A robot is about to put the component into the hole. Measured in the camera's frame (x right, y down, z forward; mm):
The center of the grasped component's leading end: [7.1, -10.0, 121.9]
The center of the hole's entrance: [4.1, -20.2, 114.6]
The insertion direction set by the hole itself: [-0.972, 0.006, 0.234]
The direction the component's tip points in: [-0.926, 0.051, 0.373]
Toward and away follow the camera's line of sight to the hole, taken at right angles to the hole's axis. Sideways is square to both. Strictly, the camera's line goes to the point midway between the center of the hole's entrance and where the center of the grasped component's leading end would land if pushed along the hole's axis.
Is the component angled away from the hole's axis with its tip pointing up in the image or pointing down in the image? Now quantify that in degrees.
3.7° down
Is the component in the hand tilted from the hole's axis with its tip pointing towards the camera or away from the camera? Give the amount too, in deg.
8.0° away
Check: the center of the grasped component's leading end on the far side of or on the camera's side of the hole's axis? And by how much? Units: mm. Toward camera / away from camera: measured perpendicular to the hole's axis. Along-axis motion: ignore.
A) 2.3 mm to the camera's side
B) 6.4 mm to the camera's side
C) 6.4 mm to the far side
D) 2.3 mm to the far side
C
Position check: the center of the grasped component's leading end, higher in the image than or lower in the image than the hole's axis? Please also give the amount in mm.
11.2 mm lower
